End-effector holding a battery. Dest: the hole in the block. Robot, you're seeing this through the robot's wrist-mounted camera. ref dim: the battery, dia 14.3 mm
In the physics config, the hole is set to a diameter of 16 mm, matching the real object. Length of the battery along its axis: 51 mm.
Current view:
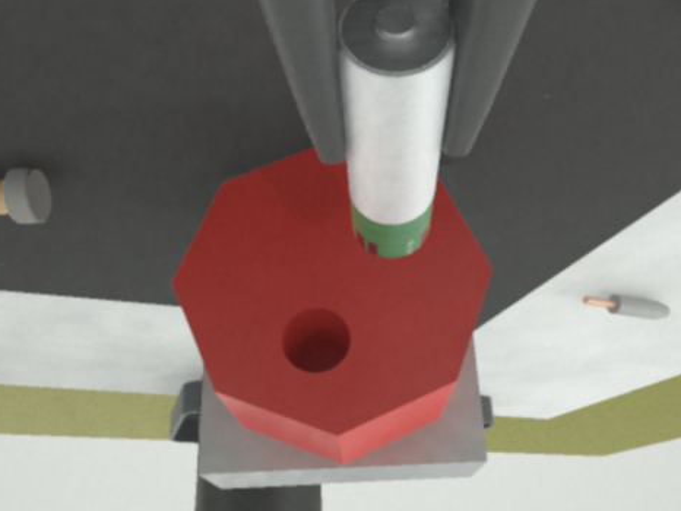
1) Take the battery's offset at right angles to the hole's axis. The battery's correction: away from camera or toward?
Toward the camera.
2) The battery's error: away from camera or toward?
Away from the camera.
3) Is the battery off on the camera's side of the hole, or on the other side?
the other side
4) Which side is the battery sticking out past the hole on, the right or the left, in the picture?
right
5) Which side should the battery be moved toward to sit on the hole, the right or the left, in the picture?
left
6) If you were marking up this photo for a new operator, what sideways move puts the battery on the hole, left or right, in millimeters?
Left, 16.7 mm
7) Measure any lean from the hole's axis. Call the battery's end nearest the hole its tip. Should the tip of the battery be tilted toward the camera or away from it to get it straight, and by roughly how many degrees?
Toward the camera, 2°
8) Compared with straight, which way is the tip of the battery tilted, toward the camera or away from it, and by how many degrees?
Away from the camera, 2°
